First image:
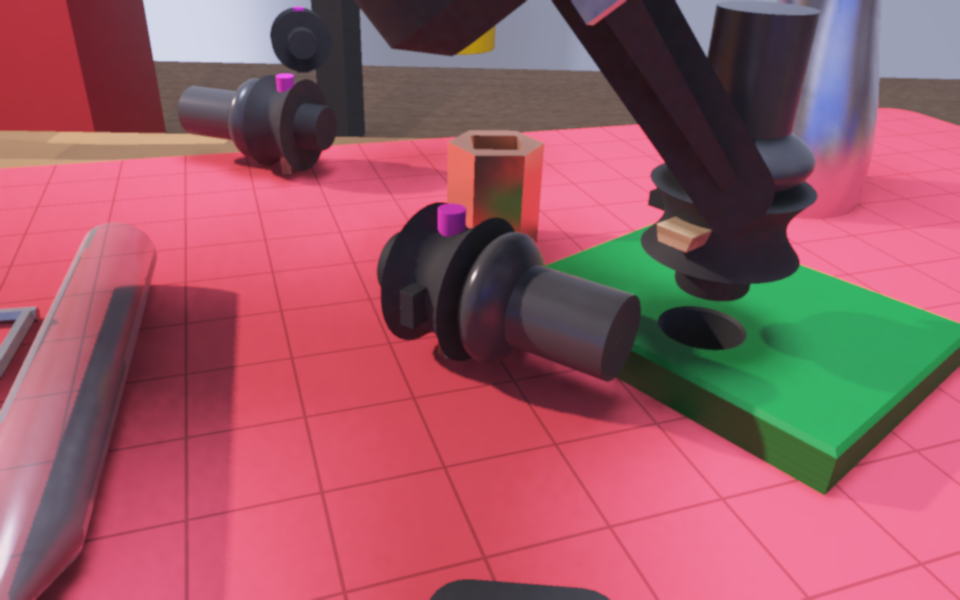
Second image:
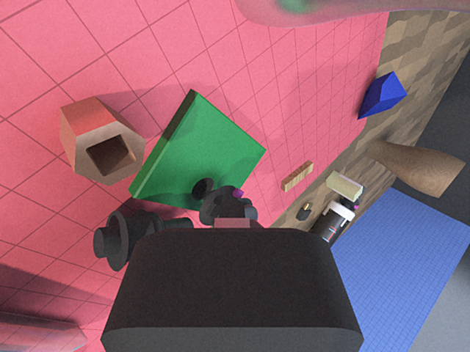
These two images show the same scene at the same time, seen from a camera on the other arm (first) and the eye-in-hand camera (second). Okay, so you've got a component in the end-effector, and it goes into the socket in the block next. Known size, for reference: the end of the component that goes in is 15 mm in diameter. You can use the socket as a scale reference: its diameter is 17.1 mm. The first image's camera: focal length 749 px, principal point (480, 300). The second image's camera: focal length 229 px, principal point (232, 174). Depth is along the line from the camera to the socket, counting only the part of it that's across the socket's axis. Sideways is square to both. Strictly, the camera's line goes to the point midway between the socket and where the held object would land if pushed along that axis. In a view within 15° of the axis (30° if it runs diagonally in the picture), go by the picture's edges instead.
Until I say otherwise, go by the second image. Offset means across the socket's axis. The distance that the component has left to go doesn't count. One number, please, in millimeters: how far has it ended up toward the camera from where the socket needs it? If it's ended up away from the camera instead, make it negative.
-1 mm
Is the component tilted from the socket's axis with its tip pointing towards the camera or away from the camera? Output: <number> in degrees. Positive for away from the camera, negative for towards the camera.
-0.1
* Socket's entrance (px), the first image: (701, 327)
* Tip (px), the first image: (711, 284)
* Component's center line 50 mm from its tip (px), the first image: (763, 28)
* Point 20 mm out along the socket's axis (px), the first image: (718, 241)
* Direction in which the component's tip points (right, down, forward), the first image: [-0.03, 0.88, 0.48]
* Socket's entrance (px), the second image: (203, 189)
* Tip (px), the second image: (212, 198)
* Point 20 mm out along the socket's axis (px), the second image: (220, 206)
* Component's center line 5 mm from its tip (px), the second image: (216, 203)
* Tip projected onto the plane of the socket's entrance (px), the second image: (203, 190)
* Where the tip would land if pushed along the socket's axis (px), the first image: (702, 328)
